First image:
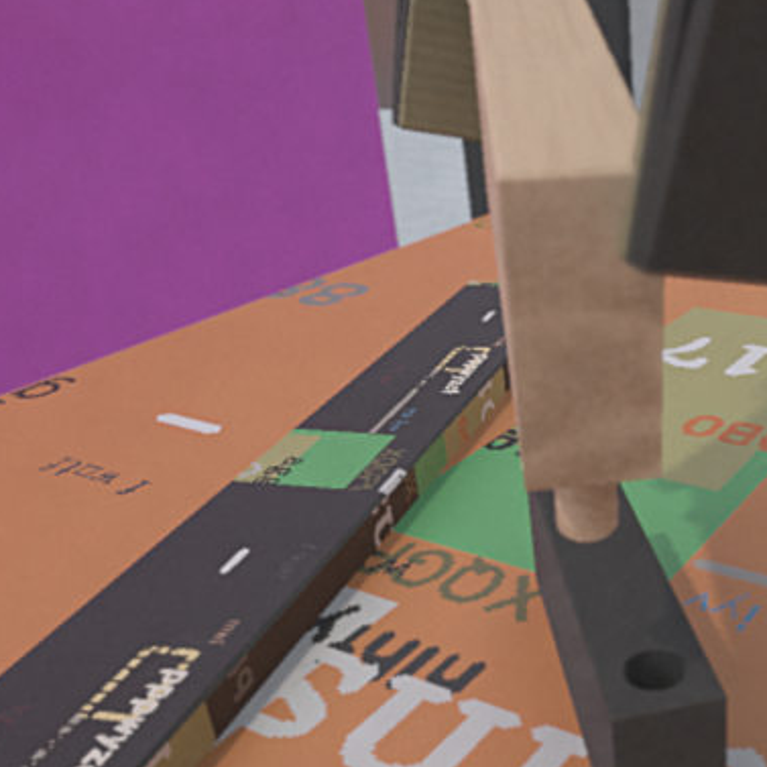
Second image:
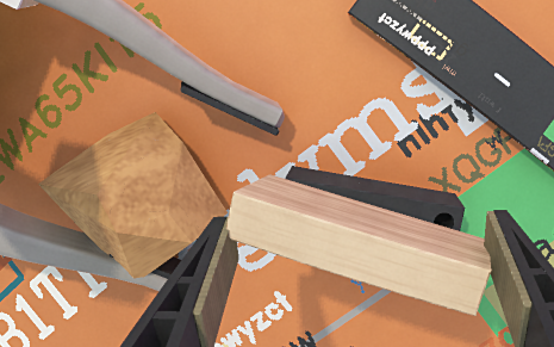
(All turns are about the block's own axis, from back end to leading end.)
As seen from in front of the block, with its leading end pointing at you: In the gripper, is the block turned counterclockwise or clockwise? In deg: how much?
counterclockwise, 16°

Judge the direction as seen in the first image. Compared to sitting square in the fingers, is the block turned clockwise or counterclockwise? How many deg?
clockwise, 16°
